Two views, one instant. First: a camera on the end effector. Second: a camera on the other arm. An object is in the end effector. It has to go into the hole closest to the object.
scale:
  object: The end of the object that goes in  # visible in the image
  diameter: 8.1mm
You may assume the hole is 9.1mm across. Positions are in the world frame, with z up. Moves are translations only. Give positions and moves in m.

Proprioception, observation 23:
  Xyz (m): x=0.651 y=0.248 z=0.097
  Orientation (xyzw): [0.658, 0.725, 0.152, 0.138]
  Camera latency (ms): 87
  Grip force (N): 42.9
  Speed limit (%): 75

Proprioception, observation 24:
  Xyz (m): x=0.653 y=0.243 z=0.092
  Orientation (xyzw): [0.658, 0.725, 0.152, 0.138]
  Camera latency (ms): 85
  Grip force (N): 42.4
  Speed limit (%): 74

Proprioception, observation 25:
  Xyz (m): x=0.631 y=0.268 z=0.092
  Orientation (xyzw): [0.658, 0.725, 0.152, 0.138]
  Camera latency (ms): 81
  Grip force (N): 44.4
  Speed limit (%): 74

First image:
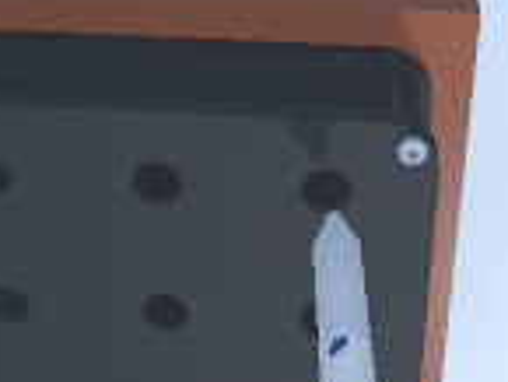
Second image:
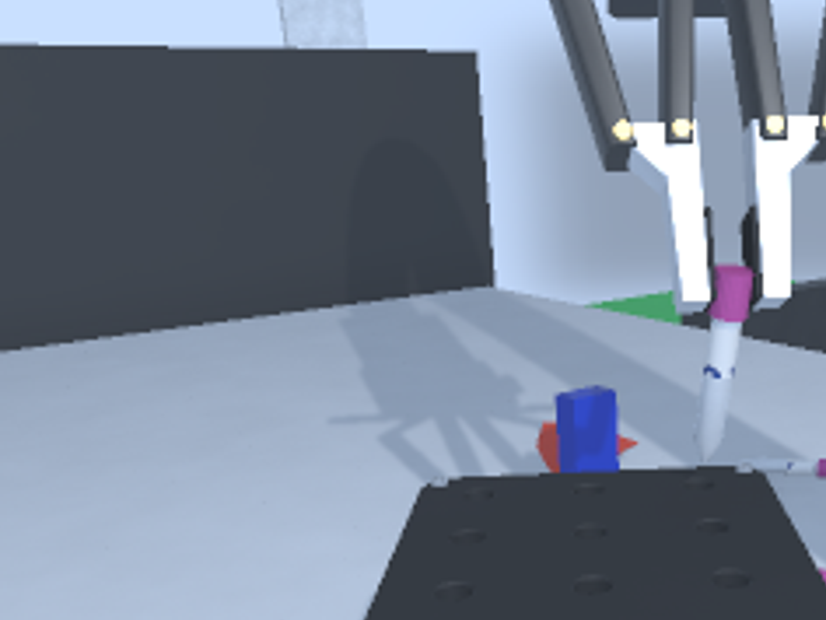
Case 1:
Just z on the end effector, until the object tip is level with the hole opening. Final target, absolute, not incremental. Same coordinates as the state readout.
x=0.631 y=0.268 z=0.085
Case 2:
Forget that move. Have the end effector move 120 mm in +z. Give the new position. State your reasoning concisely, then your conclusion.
Now at x=0.631 y=0.268 z=0.092
Move by x=0.000 y=0.000 z=0.120
x: 0.631 + 0.000 = 0.631
y: 0.268 + 0.000 = 0.268
z: 0.092 + 0.120 = 0.212
Answer: x=0.631 y=0.268 z=0.212
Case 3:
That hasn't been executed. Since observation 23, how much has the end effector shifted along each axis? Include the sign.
x=-0.020 y=0.020 z=-0.005
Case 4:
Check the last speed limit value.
74%
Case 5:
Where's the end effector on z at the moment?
0.092
